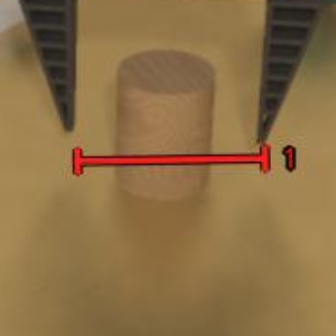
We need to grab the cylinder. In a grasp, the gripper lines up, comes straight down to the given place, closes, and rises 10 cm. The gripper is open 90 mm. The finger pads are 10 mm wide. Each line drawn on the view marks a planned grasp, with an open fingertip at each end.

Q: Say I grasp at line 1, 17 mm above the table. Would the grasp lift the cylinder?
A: Yes
